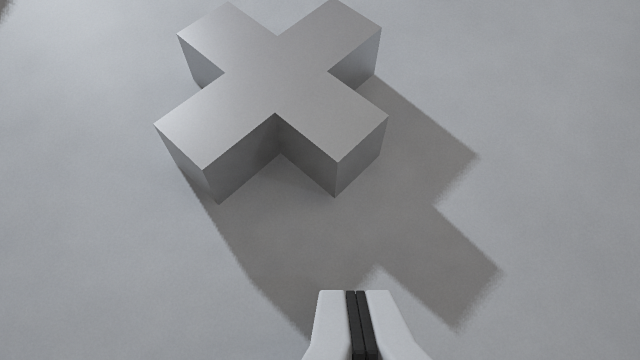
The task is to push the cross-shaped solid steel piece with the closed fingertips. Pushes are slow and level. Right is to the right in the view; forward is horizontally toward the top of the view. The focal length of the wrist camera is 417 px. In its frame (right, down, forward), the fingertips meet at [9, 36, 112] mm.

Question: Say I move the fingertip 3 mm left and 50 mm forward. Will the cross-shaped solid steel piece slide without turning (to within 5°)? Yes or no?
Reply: No

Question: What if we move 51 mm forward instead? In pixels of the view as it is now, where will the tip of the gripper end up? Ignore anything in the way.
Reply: [348, 150]

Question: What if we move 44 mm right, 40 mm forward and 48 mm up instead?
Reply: [569, 75]

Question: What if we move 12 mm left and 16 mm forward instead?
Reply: [310, 253]
